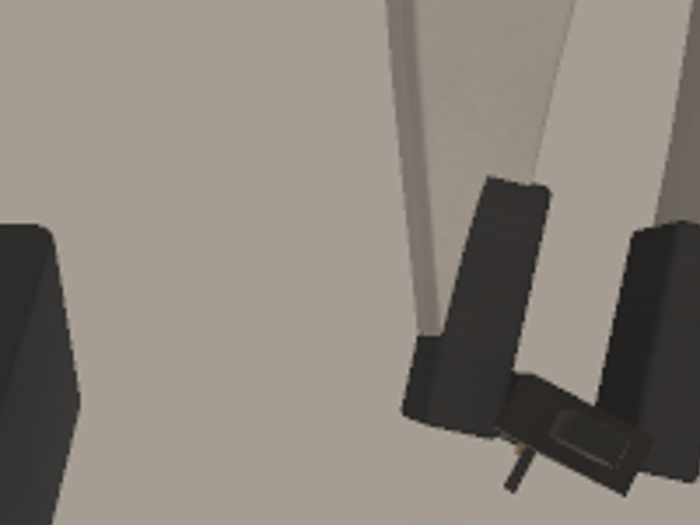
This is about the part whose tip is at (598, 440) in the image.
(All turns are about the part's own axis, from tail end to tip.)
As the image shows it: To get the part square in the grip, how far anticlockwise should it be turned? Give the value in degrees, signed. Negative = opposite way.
15.3
